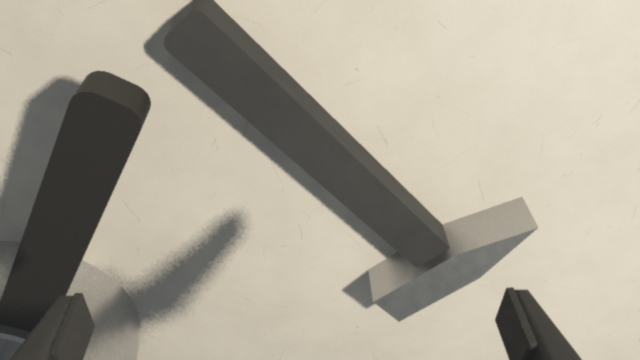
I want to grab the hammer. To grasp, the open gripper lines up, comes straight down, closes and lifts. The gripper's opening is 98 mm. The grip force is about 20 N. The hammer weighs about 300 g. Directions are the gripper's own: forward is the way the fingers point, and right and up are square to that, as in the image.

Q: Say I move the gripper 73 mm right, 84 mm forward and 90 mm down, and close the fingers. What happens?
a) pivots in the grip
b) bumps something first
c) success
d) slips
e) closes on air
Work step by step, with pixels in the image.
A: Open fingertips: (348, 285) and (553, 283)
Their height above the table: 31 mm
Way in: clear.
Between the pads: nothing. They close 9 mm short of it.
Answer: e

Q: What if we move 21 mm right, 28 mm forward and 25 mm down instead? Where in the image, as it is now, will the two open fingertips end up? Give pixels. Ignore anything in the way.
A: (207, 287) and (520, 283)
